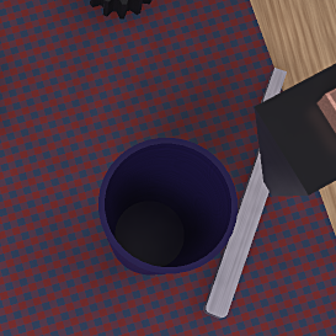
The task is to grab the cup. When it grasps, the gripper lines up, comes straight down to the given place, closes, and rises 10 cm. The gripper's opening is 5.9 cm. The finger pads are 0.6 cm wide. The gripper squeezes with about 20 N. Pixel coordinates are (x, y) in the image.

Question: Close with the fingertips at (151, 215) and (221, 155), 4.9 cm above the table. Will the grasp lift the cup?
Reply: Yes
